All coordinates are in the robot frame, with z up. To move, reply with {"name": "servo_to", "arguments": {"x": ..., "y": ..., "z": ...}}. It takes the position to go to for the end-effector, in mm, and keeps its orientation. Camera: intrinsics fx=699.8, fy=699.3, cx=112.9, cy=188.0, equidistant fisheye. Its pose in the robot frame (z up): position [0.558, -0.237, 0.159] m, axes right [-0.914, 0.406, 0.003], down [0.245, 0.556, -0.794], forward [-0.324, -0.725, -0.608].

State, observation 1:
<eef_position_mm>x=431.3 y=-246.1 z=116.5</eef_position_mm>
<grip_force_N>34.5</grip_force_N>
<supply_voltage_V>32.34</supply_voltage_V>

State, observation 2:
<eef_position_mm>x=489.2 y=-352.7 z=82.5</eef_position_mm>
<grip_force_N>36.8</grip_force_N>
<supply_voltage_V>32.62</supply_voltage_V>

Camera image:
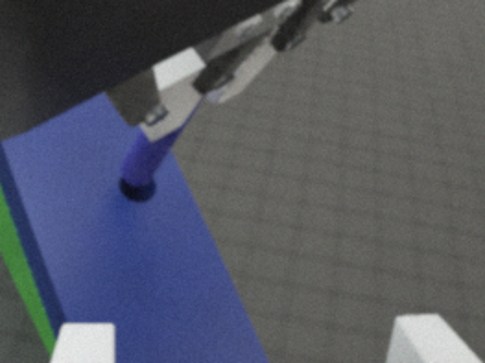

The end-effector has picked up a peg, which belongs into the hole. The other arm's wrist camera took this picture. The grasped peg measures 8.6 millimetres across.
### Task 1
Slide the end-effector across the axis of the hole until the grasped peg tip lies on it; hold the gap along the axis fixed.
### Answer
{"name": "servo_to", "arguments": {"x": 487.6, "y": -351.7, "z": 82.0}}

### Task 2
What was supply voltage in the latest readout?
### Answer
32.62 V

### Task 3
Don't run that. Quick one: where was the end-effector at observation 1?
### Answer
x=431.3 y=-246.1 z=116.5
